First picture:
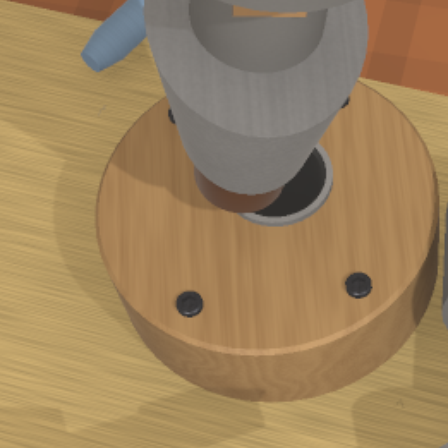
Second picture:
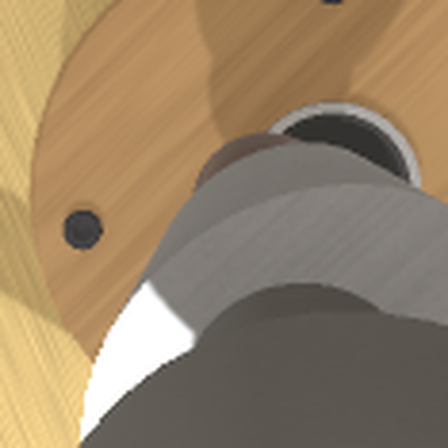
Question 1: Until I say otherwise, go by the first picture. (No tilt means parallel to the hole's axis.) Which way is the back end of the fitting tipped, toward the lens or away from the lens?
Toward the lens

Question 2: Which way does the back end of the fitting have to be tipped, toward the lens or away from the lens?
Away from the lens

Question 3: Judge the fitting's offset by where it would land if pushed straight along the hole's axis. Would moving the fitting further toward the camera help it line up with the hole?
No

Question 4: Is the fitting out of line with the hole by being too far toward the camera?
Yes

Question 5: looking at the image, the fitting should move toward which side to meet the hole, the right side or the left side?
the right side

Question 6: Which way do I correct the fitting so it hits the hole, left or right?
right

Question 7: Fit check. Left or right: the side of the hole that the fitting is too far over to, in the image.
Left

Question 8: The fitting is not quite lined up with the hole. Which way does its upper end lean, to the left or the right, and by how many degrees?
To the right, 10°

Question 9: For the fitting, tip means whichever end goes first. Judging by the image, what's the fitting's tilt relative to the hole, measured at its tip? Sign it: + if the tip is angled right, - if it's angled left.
-10°
